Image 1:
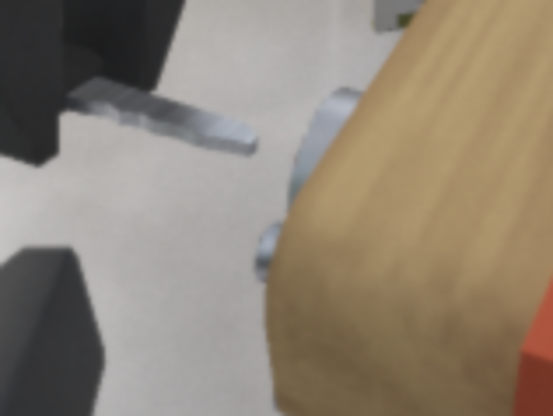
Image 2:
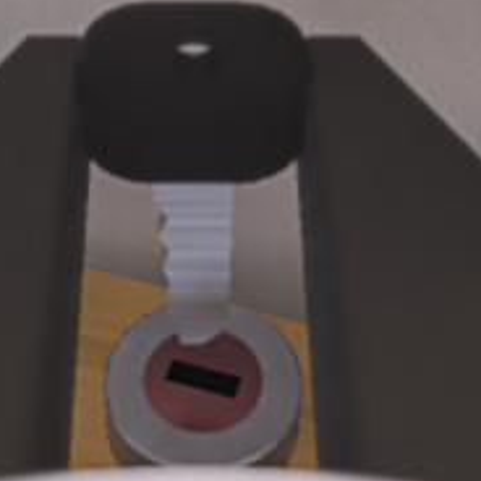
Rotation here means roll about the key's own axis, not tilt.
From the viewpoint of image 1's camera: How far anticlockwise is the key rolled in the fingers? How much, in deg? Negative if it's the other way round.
0

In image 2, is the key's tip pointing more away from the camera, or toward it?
Away
